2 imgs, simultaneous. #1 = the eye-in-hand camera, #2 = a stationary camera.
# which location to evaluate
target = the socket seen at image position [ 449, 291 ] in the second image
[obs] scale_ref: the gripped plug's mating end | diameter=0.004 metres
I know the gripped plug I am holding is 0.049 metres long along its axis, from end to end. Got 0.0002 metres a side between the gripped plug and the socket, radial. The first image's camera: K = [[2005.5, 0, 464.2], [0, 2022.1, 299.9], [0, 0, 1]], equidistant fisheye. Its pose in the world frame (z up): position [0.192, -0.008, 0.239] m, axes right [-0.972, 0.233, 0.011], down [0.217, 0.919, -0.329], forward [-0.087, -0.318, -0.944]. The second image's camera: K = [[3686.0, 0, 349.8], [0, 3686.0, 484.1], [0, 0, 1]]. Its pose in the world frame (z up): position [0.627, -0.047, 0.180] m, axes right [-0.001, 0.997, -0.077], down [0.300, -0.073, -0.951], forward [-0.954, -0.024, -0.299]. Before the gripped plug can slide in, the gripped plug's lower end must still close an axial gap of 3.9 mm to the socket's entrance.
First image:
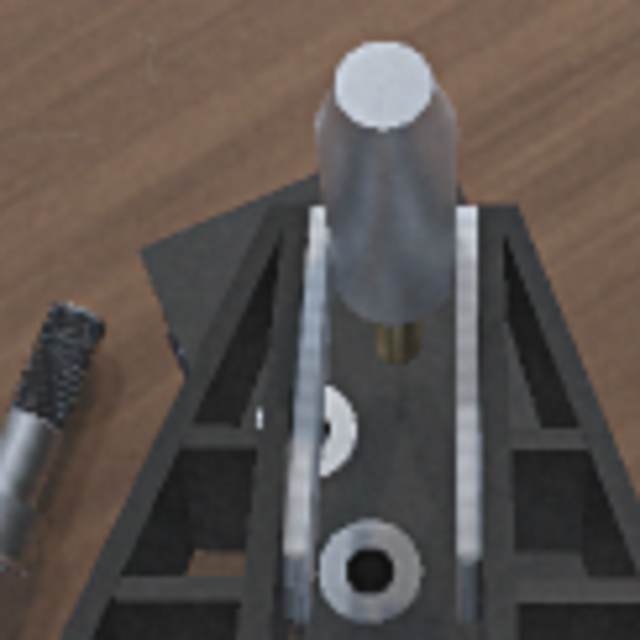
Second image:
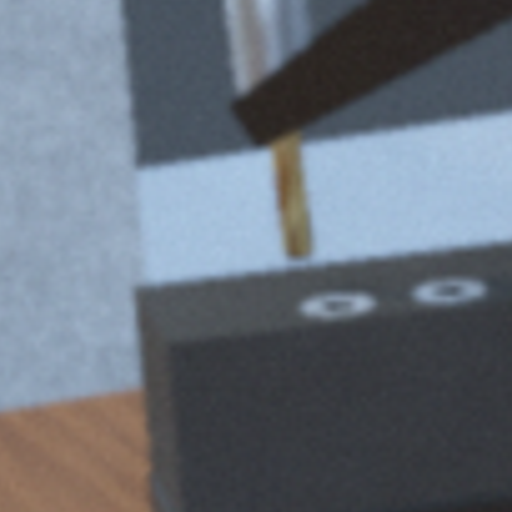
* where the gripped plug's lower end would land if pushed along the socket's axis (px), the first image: [399, 359]
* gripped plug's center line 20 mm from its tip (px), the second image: [279, 99]
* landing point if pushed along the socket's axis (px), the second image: [302, 288]
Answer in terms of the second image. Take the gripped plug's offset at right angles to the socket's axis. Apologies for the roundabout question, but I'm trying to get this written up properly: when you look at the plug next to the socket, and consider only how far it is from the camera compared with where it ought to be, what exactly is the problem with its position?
It's too far from the camera
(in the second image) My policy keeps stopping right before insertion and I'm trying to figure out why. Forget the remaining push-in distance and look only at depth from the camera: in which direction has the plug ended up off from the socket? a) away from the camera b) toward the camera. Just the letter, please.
a
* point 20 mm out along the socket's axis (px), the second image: [437, 131]
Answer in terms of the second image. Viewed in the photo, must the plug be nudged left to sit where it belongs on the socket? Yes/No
No
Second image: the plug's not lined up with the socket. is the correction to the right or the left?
to the right
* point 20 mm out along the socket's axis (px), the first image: [360, 519]
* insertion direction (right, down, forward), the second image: [0.08, 0.95, 0.30]
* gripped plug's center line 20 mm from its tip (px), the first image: [393, 256]
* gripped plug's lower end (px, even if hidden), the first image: [399, 346]
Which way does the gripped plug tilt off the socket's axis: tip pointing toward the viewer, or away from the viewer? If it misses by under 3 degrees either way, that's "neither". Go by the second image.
neither
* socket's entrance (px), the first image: [369, 571]
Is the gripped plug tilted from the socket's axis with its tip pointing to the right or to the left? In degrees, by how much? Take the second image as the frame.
2.4 degrees right
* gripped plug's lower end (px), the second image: [299, 257]
